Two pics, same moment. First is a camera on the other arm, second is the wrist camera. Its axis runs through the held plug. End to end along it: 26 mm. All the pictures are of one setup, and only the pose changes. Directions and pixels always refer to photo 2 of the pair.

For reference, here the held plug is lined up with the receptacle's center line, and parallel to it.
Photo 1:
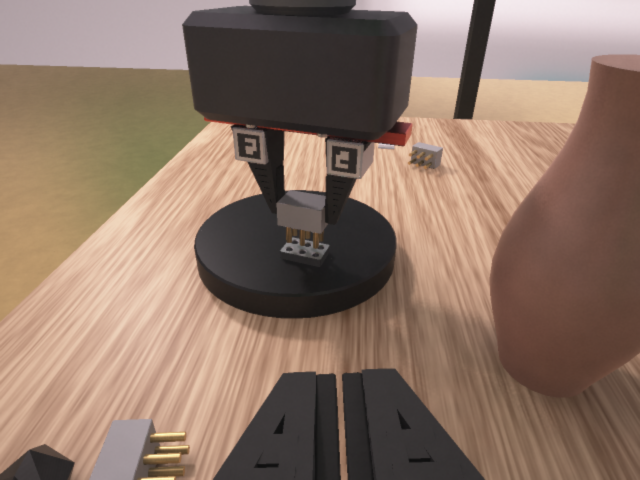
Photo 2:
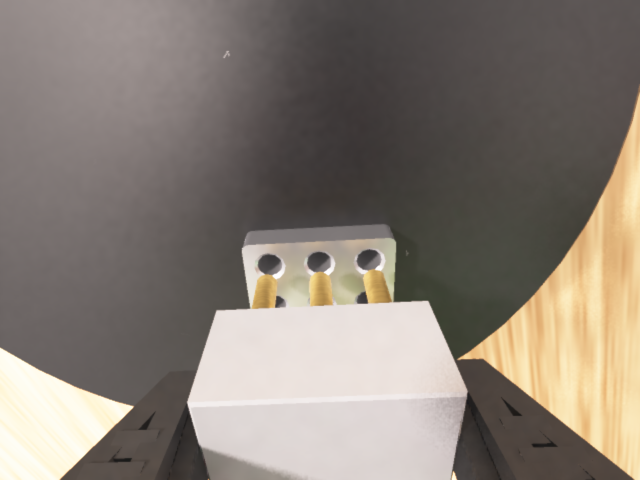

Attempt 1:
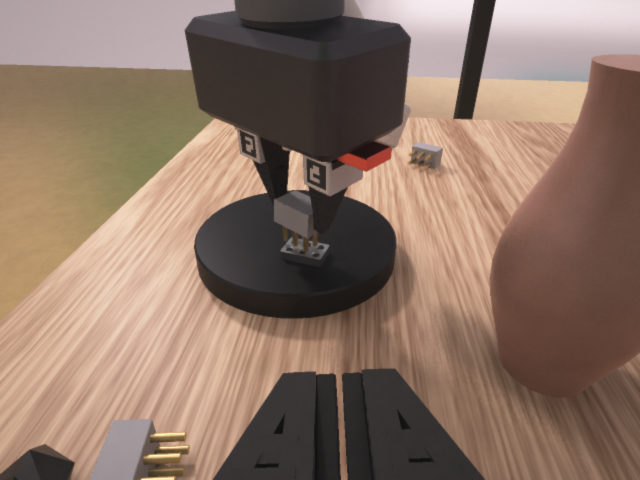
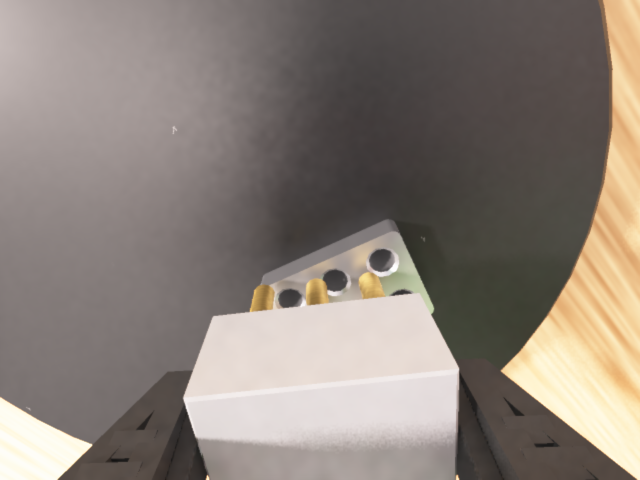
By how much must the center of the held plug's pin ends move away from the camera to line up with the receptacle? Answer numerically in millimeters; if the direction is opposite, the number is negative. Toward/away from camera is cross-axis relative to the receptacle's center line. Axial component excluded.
0.0
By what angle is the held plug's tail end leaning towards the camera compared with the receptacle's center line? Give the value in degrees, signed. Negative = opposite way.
1.0
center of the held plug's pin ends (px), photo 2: (319, 309)

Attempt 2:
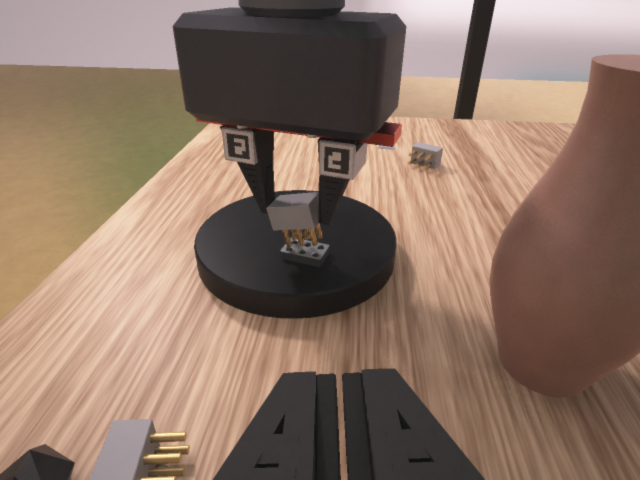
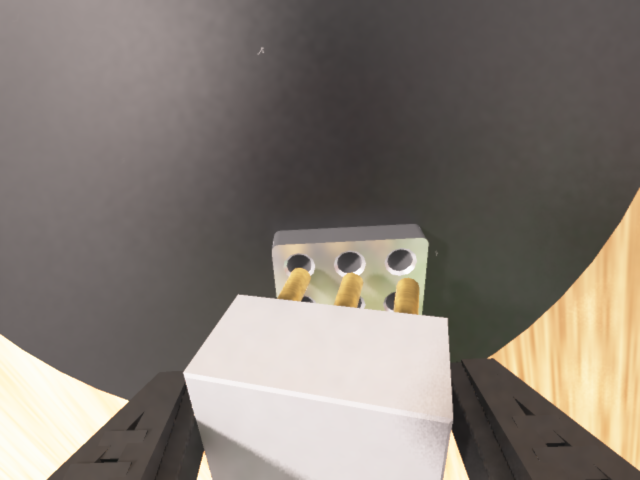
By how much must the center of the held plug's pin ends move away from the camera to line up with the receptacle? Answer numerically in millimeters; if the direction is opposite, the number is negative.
-0.3
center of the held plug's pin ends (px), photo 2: (352, 303)

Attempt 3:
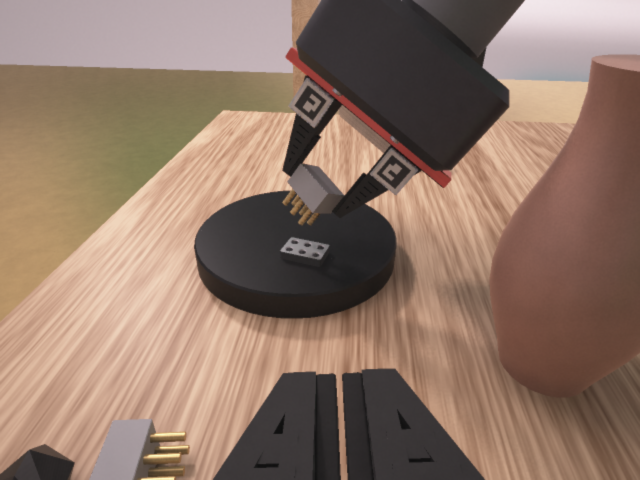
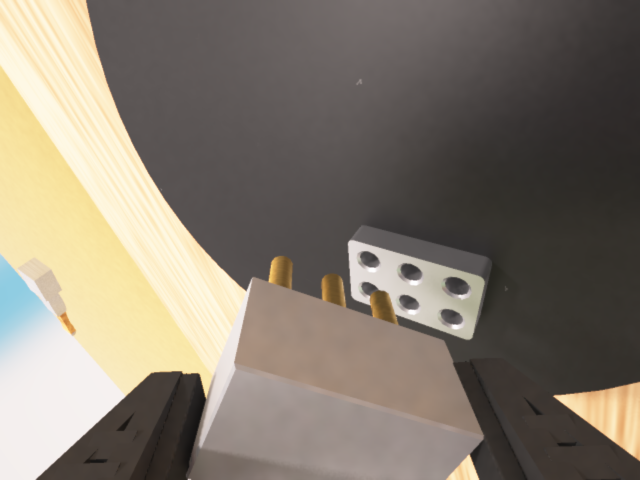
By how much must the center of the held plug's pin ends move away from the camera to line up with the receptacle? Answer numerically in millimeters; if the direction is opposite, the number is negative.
5.1
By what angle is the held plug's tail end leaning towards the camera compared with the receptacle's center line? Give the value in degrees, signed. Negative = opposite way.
24.8
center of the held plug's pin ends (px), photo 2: (321, 302)

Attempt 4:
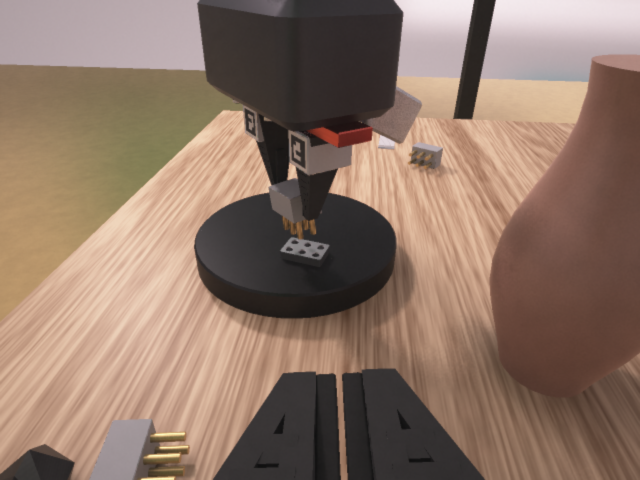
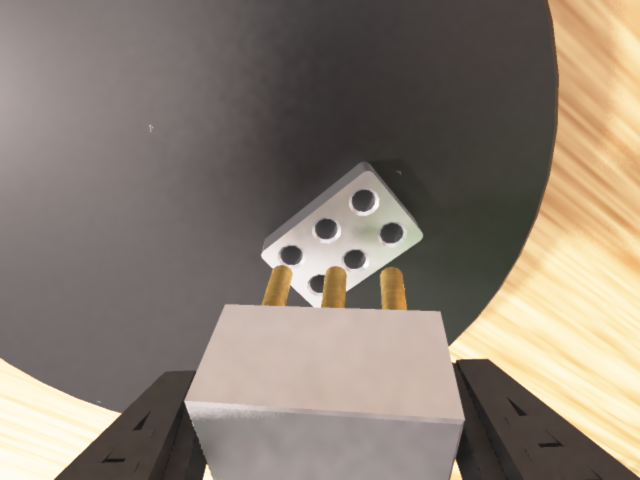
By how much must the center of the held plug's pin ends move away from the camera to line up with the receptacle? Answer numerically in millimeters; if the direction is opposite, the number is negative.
-2.2
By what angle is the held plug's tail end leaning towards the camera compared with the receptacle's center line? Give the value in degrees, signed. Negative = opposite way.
-4.1
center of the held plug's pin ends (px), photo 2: (336, 295)
